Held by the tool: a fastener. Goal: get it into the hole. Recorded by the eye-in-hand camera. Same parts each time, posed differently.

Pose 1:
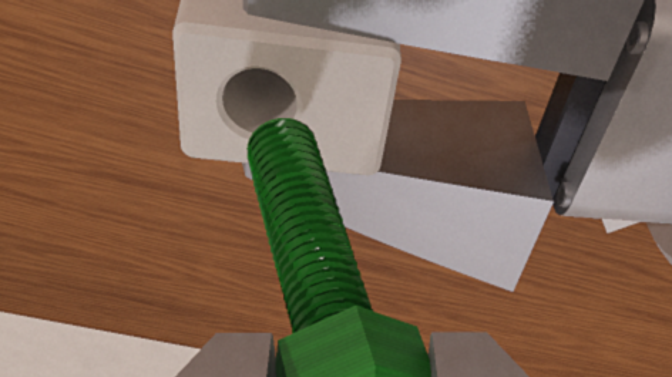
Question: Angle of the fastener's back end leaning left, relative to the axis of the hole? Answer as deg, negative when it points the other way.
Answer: -13.9
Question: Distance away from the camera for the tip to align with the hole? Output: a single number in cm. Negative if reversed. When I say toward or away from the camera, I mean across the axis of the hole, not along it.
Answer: 0.0
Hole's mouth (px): (259, 105)
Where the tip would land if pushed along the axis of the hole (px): (283, 111)

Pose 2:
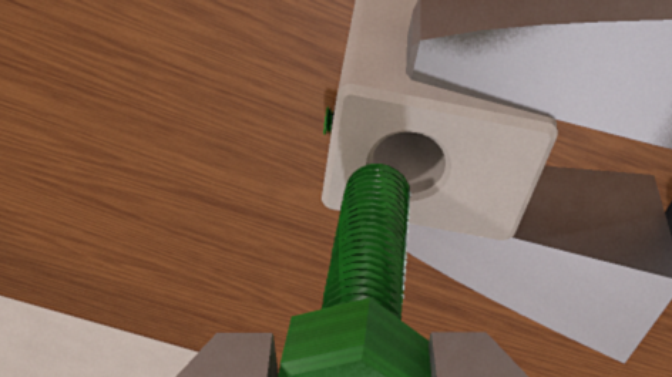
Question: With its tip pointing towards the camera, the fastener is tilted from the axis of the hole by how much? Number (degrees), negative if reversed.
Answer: -9.2
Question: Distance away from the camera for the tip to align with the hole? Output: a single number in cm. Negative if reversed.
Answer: -0.4
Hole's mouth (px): (408, 167)
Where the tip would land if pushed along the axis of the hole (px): (378, 185)

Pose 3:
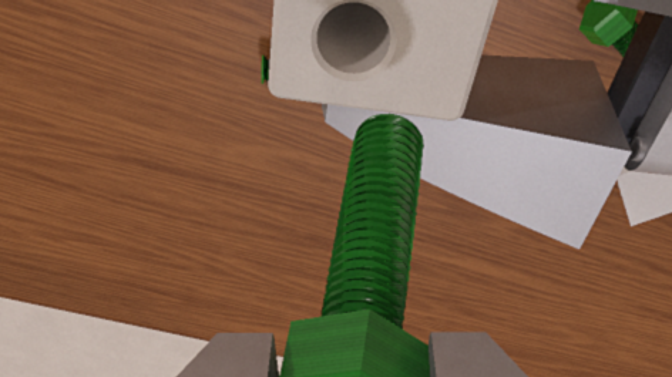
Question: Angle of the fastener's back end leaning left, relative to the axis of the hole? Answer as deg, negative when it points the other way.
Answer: 7.4
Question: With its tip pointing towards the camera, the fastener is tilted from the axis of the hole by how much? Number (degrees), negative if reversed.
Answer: 3.0
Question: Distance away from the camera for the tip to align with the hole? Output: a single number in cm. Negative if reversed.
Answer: -0.8
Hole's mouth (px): (353, 42)
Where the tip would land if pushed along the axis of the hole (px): (385, 81)

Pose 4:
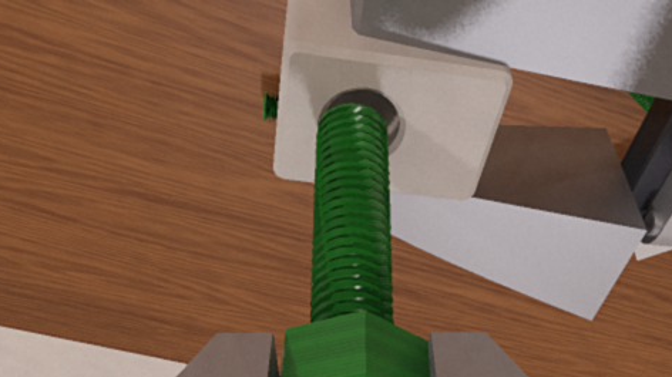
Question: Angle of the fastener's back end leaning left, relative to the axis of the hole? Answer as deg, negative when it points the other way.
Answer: 0.2
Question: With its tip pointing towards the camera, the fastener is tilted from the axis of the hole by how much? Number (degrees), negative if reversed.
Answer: 5.8
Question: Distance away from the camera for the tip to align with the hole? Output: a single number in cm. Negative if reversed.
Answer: 0.1
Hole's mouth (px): (361, 127)
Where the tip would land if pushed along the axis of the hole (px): (352, 123)

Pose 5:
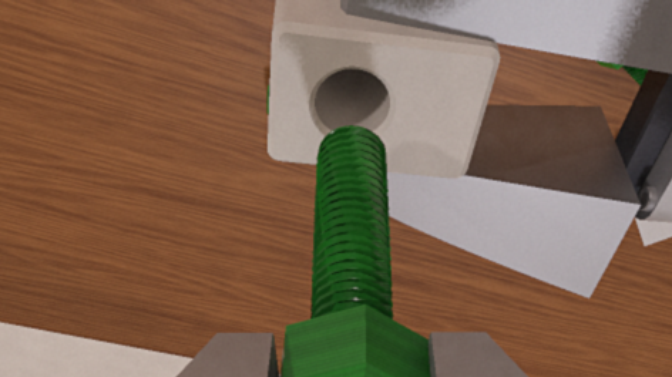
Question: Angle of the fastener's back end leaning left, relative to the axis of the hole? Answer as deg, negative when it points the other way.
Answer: 0.0
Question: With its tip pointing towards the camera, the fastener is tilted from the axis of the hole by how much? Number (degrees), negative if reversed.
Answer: 0.0
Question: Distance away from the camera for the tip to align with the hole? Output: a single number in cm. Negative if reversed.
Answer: -0.5
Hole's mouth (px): (352, 107)
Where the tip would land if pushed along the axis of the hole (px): (351, 131)
